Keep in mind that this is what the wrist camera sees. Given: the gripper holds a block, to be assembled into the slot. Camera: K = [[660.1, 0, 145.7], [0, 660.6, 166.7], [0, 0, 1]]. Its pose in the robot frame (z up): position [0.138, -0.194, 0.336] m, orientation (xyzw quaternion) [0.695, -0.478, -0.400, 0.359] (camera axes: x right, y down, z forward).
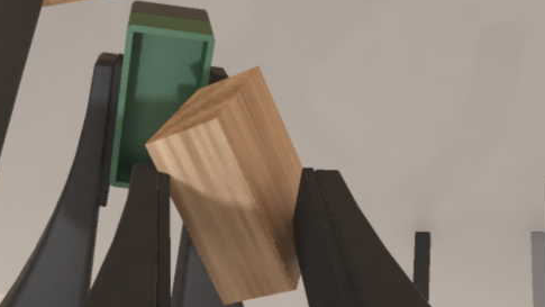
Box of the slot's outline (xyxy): [115, 31, 208, 190]
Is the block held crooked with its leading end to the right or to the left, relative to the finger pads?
Right
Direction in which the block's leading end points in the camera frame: [0.36, -0.40, 0.85]
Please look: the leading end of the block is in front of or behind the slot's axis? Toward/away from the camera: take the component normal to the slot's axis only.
Behind
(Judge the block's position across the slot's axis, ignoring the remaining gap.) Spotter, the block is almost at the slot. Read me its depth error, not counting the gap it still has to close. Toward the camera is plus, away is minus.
-9.4 mm
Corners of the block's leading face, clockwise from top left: [198, 89], [258, 65], [320, 207], [260, 223]
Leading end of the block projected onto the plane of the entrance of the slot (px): [256, 139]
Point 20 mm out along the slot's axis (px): [159, 154]
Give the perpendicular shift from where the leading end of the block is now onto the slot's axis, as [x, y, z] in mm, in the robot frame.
[-1.0, 21.9, 0.8]
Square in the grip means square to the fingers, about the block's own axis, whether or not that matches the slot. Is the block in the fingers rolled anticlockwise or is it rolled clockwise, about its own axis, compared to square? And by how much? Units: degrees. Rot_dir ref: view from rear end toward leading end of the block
29 deg anticlockwise
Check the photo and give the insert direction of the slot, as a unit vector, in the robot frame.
[-0.64, 0.00, -0.77]
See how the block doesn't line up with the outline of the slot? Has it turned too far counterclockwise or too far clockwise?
counterclockwise
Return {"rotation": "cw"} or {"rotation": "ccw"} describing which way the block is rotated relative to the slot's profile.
{"rotation": "ccw"}
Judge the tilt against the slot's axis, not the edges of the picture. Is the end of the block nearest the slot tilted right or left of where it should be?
right
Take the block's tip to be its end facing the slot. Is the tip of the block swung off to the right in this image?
Yes.
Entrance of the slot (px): [159, 115]
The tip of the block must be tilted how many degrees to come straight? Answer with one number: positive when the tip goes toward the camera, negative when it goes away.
+5°
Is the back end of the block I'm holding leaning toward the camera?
Yes.
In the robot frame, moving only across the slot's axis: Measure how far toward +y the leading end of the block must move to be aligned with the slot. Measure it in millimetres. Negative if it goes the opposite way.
21.9
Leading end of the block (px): [259, 148]
